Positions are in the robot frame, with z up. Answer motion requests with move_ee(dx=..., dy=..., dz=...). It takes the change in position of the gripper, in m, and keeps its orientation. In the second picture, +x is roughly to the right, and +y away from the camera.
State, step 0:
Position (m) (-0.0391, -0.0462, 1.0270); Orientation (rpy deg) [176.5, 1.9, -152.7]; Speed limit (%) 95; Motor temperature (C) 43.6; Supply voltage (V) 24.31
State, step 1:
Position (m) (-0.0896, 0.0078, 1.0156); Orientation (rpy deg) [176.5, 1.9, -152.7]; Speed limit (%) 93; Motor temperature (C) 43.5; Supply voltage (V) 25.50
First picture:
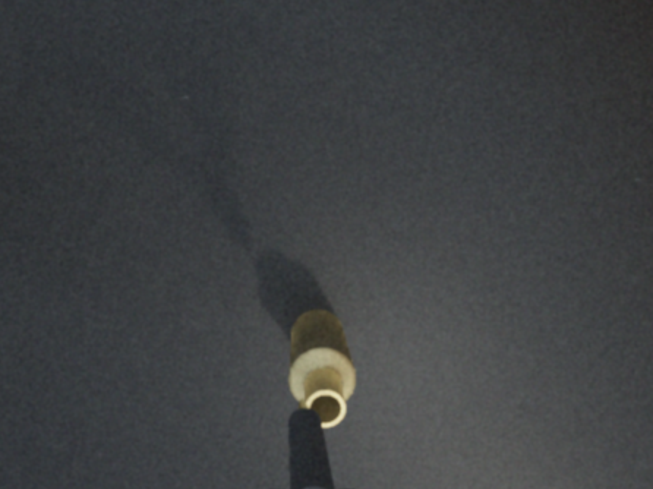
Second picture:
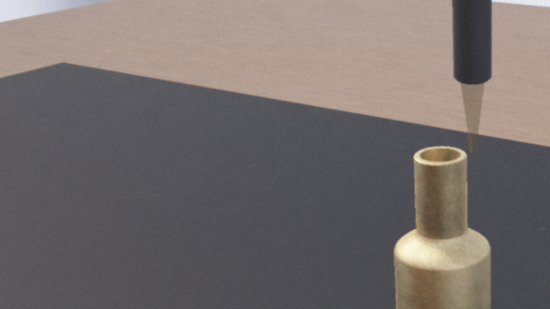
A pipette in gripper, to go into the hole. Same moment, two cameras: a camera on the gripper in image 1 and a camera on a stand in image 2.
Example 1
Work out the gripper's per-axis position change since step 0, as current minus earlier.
(-0.0505, 0.0540, -0.0114)

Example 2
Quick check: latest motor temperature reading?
43.5 C
